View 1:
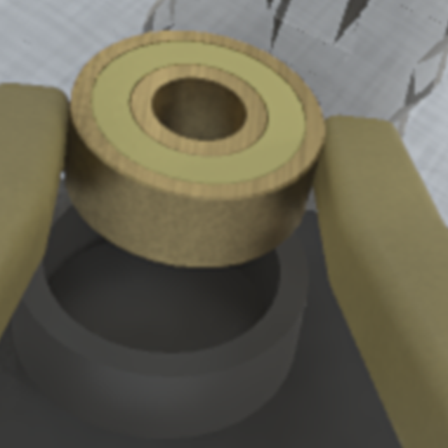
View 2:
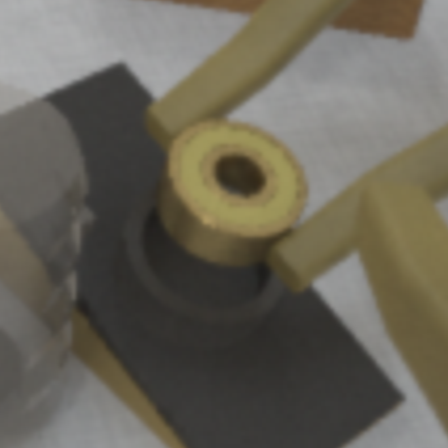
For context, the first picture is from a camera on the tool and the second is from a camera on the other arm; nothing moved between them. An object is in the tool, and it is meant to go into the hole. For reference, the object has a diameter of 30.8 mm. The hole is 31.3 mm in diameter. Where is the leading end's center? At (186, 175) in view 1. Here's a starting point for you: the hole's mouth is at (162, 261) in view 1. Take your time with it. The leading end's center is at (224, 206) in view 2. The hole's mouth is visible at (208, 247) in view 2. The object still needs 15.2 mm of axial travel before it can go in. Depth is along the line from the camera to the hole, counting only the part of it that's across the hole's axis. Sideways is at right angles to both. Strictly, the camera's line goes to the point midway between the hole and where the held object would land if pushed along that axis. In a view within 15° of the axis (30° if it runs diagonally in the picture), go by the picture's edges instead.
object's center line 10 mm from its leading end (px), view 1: (197, 115)
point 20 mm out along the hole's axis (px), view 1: (175, 147)
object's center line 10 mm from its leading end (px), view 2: (237, 178)
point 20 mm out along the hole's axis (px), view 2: (237, 198)
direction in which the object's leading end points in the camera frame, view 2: [-0.23, 0.59, 0.78]
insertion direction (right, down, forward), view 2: [-0.25, 0.55, 0.79]
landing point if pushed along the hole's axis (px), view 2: (202, 243)
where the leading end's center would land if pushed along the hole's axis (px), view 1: (175, 260)
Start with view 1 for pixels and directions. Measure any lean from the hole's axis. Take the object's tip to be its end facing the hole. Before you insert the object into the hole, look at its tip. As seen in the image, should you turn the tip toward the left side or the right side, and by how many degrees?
The right side, 3 degrees
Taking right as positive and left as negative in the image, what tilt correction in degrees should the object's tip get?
3°
